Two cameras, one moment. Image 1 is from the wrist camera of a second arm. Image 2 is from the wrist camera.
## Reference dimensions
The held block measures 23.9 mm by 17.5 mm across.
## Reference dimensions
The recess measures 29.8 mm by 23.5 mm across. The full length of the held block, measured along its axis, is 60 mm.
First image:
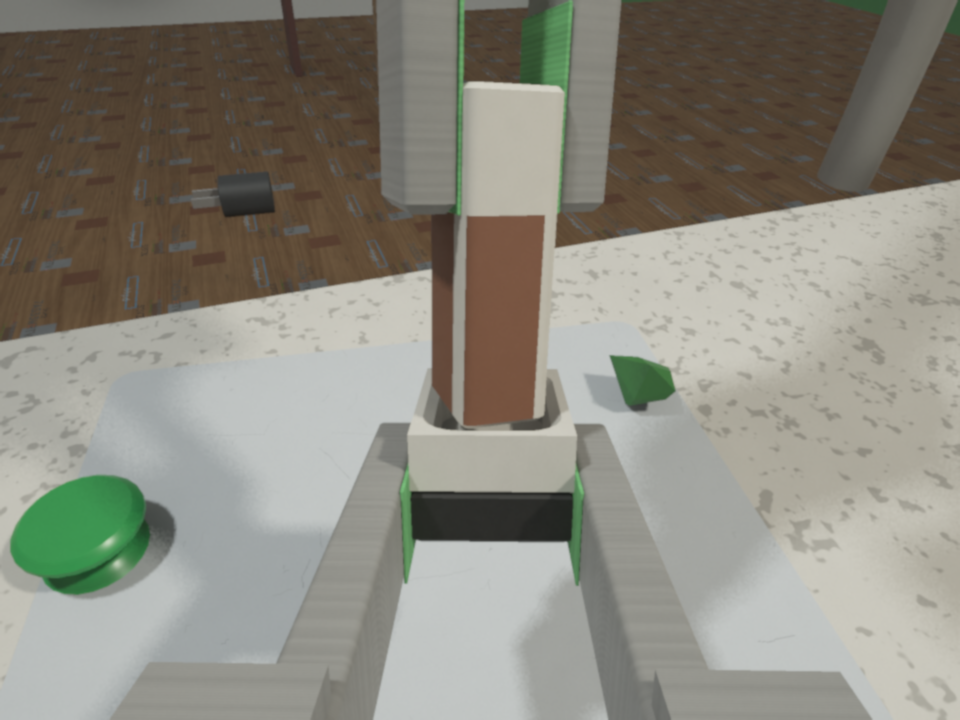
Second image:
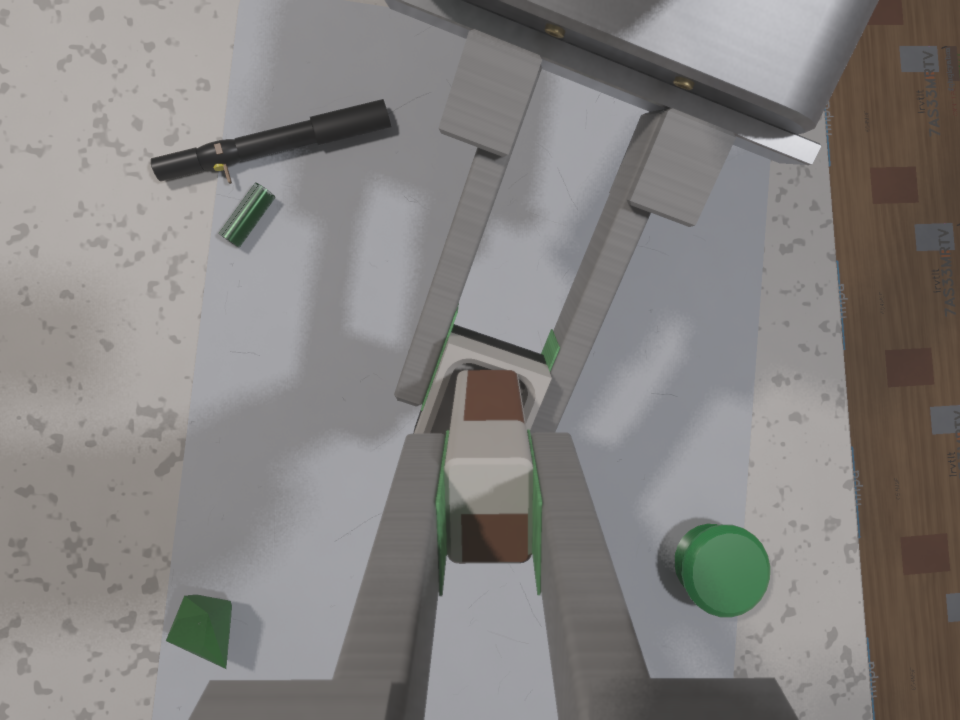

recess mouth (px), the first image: (492, 397)
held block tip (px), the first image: (485, 402)
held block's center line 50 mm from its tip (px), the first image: (492, 147)
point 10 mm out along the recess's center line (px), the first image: (492, 352)
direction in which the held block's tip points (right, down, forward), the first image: [-0.02, 0.94, 0.34]
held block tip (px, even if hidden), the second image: (487, 408)
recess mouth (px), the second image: (478, 418)
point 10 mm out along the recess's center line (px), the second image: (478, 432)
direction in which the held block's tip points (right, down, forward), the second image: [0.01, -0.28, 0.96]
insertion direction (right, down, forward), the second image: [-0.01, -0.31, 0.95]
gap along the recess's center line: 1 mm
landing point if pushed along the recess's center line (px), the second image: (487, 407)
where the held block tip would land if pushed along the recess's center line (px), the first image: (485, 404)

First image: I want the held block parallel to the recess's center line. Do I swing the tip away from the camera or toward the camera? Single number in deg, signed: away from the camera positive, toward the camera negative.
-1

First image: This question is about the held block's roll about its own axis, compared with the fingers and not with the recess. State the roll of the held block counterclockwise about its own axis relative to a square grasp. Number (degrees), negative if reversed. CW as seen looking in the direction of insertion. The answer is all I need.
0

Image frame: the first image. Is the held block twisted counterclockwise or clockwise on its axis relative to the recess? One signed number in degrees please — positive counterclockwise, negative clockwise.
+20

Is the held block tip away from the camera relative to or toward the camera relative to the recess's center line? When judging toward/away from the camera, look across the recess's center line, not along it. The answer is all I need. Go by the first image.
toward

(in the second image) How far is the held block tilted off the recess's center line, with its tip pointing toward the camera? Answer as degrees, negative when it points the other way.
-2

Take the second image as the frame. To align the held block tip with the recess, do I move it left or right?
left

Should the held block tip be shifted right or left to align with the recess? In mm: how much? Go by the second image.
left, 3 mm
